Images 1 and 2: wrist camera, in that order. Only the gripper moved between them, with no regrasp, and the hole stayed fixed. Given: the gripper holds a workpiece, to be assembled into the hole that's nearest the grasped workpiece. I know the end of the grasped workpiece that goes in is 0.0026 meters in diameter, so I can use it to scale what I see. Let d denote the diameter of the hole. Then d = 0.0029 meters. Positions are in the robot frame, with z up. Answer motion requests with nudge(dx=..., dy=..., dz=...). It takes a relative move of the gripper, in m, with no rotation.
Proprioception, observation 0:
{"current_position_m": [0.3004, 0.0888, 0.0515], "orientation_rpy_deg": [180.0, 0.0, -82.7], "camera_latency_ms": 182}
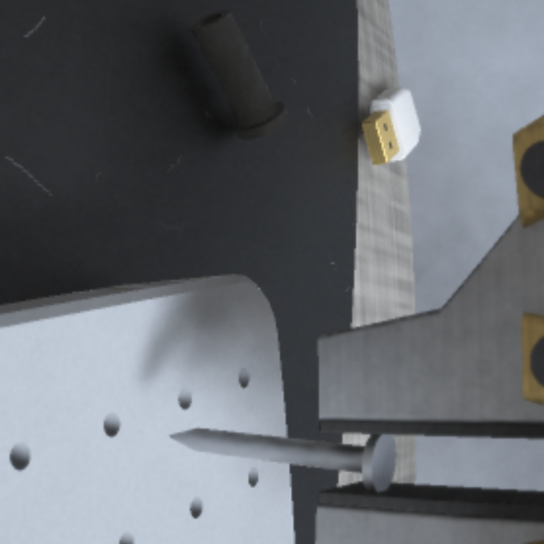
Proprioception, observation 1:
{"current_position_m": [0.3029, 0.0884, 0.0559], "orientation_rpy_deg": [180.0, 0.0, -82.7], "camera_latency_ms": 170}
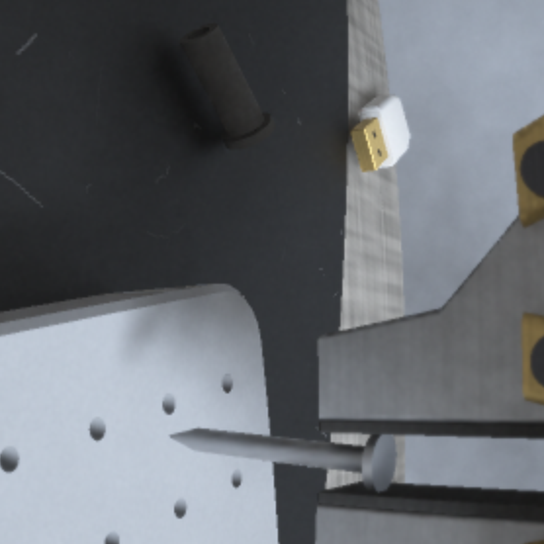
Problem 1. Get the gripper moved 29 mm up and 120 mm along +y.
nudge(dx=0.0000, dy=0.1200, dz=0.0290)
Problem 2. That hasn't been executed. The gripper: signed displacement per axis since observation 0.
[0.0025, -0.0004, 0.0044]
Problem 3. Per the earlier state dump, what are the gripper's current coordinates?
[0.3029, 0.0884, 0.0559]
